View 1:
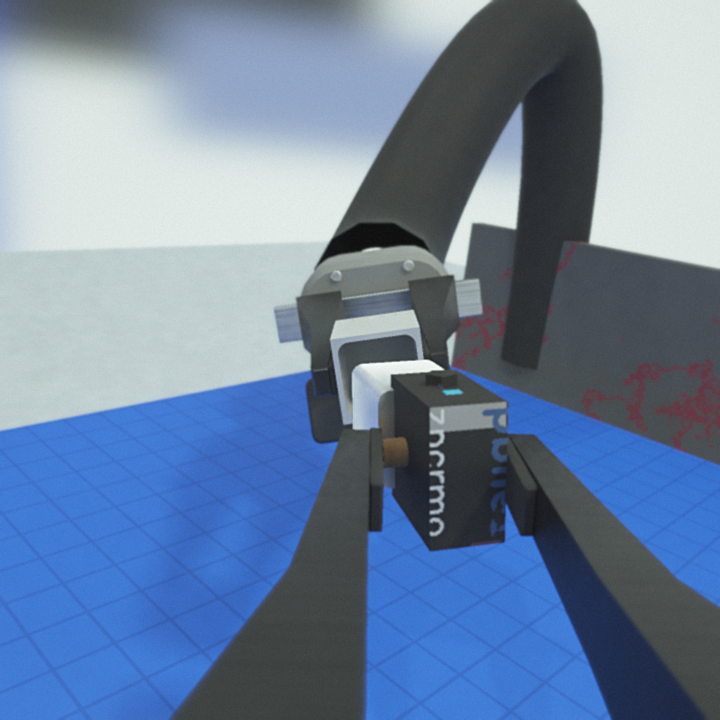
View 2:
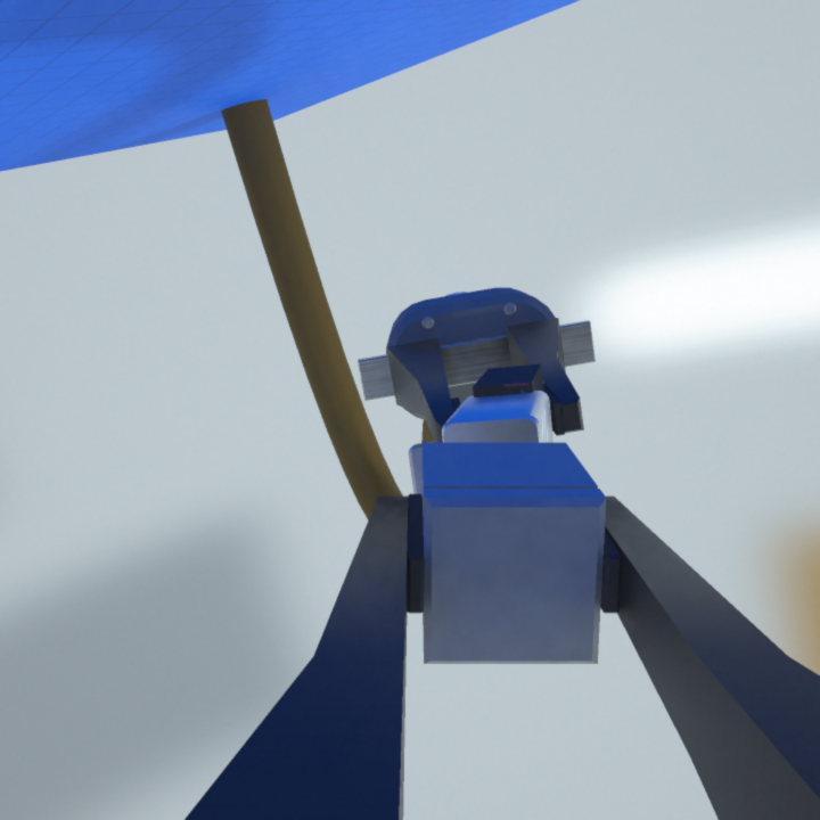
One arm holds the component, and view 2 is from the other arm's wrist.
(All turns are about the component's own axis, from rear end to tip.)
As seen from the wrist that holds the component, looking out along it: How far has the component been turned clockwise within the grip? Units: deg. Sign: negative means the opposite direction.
-3
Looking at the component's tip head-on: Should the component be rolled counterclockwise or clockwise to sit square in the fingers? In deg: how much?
3° counterclockwise
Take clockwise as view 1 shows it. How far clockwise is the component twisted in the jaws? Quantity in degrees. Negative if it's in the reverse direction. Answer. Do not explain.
-3
